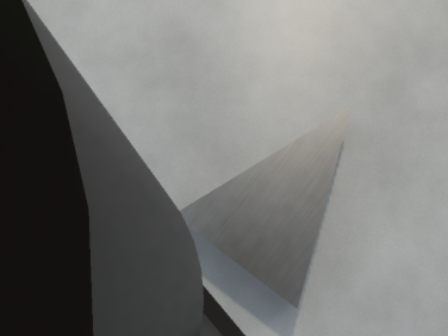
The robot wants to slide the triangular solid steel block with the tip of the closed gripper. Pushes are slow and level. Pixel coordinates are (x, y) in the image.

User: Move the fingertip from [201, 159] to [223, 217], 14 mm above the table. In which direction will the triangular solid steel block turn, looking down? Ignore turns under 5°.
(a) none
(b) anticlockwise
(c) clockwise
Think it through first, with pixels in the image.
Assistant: In the image, it goes mostly down.
The center of mass is at [274, 210].
The push's line passes left of the center of mass.
Pushing down, left of the center of mass, turns it counterclockwise.
Answer: b
